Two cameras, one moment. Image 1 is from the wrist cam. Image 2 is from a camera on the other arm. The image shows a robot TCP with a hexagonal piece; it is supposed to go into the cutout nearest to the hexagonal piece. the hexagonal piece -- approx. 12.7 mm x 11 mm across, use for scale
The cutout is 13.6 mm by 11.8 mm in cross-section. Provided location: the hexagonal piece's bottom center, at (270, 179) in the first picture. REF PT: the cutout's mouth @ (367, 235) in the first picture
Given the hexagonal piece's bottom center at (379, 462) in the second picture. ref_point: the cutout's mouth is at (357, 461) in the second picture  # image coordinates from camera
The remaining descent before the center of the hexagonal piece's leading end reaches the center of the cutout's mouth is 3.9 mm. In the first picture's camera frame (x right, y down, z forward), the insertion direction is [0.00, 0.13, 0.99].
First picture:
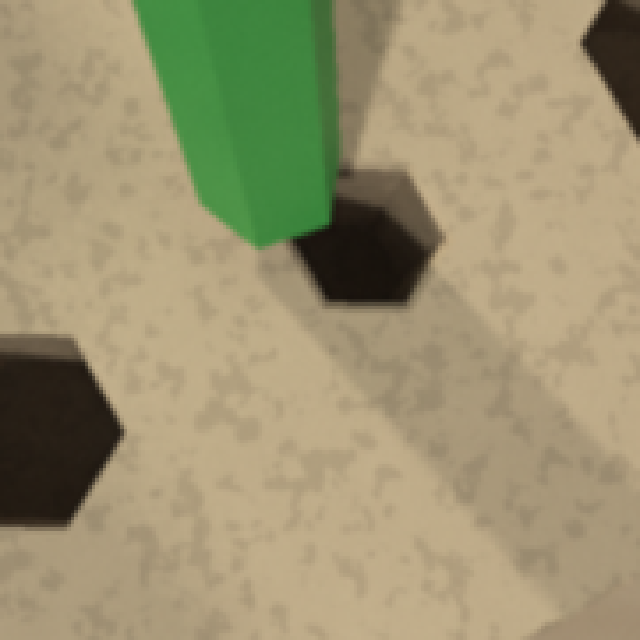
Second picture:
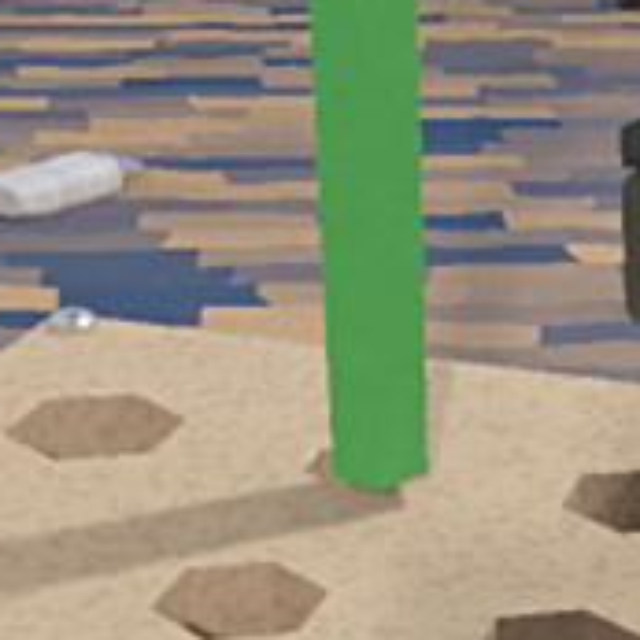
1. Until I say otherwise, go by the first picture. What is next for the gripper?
Swing the hexagonal piece's rear end 5° to the right and 7° toward the bottom of the picture, pivoting on its bottom. Roll it 21° clockwise, as seen from its rear end. Move the hexagonal piece 8 mm to the right and 4 mm toward the bottom of the picture. Then guide it straight in.
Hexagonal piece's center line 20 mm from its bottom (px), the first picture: (256, 101)
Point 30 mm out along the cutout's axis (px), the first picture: (405, 177)
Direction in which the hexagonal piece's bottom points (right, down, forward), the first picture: [0.09, 0.25, 0.96]
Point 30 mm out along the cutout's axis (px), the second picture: (357, 223)
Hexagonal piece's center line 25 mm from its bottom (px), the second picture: (372, 271)
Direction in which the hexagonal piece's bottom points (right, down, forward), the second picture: [0.02, 0.87, 0.49]
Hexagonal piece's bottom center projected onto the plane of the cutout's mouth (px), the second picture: (379, 493)
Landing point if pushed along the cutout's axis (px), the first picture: (269, 187)
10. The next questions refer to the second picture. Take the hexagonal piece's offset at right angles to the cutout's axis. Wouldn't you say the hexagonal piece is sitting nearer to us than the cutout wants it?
Yes
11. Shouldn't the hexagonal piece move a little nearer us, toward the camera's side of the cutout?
No
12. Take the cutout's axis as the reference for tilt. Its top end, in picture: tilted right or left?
left
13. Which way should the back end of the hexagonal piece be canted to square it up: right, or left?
It should be canted right.
